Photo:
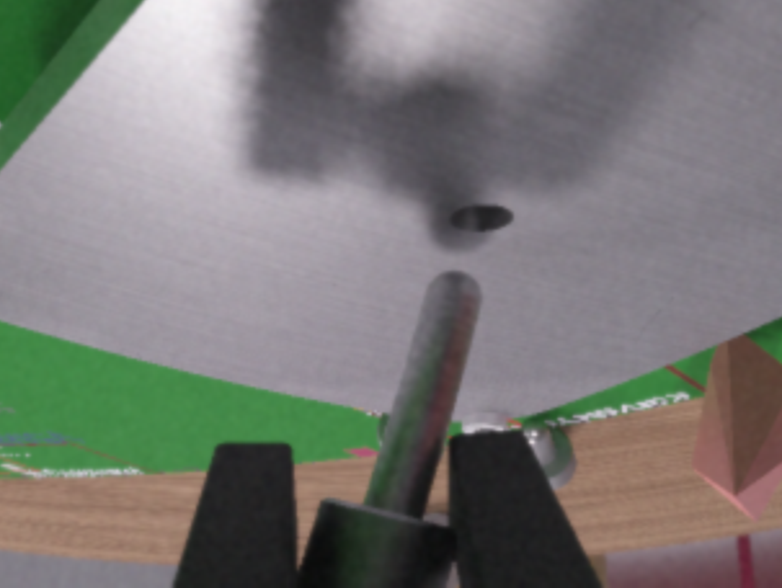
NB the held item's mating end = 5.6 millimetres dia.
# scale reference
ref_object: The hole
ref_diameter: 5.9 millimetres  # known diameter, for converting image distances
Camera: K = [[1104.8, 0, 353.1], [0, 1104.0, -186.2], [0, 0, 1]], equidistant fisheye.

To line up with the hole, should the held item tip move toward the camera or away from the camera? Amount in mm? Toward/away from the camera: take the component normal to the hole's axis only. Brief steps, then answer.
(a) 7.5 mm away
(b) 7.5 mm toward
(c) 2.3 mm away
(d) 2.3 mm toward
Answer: Leading end at [460, 272], hole at [481, 218]
Gap along the axis ≈ 2.2 mm
Pushed straight in, it lands at [459, 251]
Its miss has a component of 32.3 px away from the camera
Scale that way ≈ 4.3 px/mm
Offset = 32.3 / 4.3 = 7.5 mm
Answer: b
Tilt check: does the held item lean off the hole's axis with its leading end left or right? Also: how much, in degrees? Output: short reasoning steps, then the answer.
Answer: Leading end at [460, 272]
30 mm back along its center line: [374, 571]
If it were straight, that would be at [465, 579]
The difference has a component of 92.9 px left
At about 11.62 px/mm, that's 92.9 / 11.62 = 8.0 mm
Its back end leans asin(8.0 / 30) = 15° that way, so its leading end points right
Answer: Right, 15°
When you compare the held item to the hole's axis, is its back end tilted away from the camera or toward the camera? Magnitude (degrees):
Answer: Away, 7°
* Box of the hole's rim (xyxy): [449, 204, 513, 231]
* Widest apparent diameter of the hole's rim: 65 px
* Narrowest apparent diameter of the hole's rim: 27 px
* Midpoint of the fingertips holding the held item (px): [372, 492]
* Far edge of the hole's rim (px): [481, 231]
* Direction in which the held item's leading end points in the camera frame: [0.28, -0.76, 0.59]
